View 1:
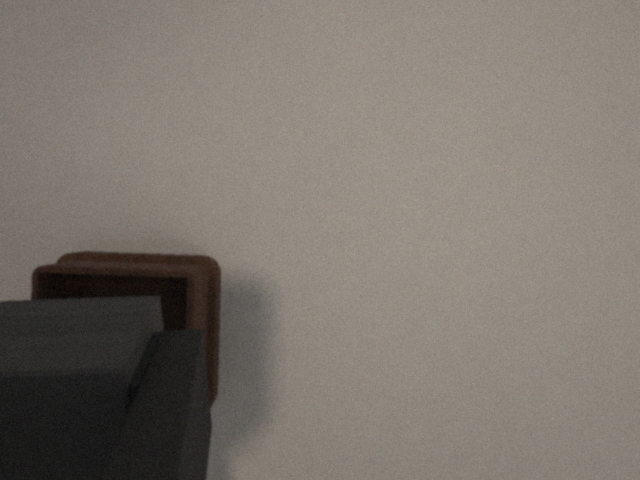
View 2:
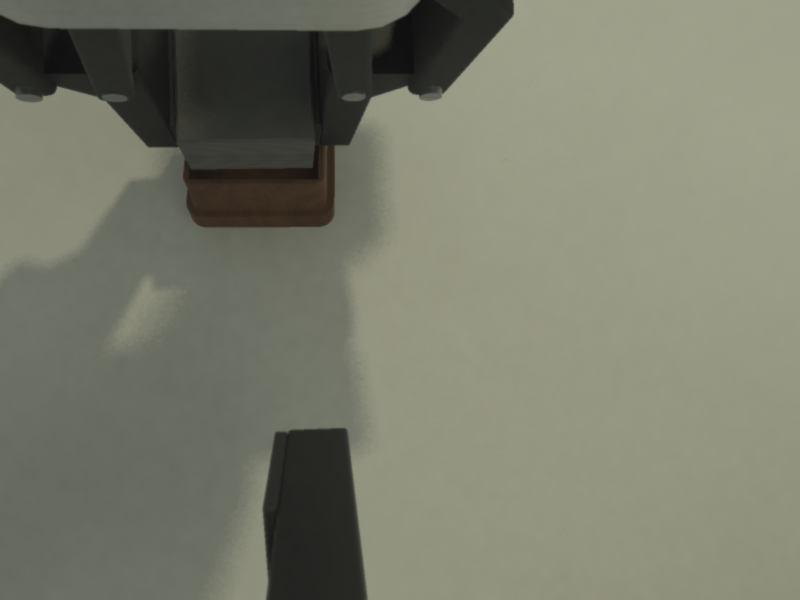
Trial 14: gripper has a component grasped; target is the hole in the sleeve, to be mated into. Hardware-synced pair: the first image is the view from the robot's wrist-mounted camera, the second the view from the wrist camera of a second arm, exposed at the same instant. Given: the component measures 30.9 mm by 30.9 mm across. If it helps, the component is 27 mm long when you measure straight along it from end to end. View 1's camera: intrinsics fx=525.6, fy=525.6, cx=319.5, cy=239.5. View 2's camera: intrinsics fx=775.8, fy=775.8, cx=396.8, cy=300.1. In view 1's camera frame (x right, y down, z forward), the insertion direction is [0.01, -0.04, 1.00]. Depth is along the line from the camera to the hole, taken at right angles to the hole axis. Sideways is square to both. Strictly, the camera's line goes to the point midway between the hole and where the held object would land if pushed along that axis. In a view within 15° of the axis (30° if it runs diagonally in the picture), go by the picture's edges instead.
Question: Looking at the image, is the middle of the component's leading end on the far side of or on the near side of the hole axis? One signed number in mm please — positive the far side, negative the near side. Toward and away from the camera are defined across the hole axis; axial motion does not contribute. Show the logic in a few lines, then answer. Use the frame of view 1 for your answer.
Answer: View 1: leading end at [94, 362], hole at [111, 349]
View 2: leading end at [250, 110], hole at [256, 124]
Let g be the gap along the axis, d the offset away from view 1's camera, and s the offset downward in view 1
s ≈ 0.5 mm
In view 1 it looks 4.1 mm out along the axis: 0.44 g + 0.9 d = 4.1
In view 2 it looks 3.7 mm out along the axis: 0.57 g - 0.29 d - 0.77 s = 3.7
Solving: g = 7.6 mm, d = 0.8 mm
Answer: 0.8
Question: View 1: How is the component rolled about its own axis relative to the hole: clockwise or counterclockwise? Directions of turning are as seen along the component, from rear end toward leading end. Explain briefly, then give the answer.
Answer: Across its leading end, its midline runs from [21, 365] to [165, 359]
Matched to the hole, that would run from [21, 362] to [165, 362]
So it's rolled about 3° counterclockwise
Answer: Counterclockwise
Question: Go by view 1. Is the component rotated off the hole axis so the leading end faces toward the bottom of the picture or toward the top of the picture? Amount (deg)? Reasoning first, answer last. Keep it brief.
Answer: Leading end at [94, 362]
20 mm back along its center line: [55, 426]
If it were straight, that would be at [43, 394]
The difference has a component of 33.9 px toward the bottom of the picture
At about 5.7 px/mm, that's 33.9 / 5.7 = 5.9 mm
Its rear end leans asin(5.9 / 20) = 17° that way, so its leading end points toward the top of the picture
Answer: Up, 17°
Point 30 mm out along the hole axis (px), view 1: [39, 393]
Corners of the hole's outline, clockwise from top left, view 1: [37, 272], [187, 277], [183, 426], [35, 420]
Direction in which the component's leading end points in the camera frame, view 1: [-0.06, -0.34, 0.94]
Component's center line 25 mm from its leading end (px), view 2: [244, 77]
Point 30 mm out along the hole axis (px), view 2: [239, 51]
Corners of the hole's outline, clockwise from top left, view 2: [197, 72], [319, 73], [318, 179], [188, 179]
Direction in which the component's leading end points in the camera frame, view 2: [-0.13, 0.07, 0.99]
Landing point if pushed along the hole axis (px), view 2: [254, 127]
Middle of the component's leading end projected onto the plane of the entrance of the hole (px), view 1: [108, 353]
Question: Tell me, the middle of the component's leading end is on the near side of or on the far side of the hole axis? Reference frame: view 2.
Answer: Near side
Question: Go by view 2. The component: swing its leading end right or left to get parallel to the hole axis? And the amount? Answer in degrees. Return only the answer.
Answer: Right, 1°
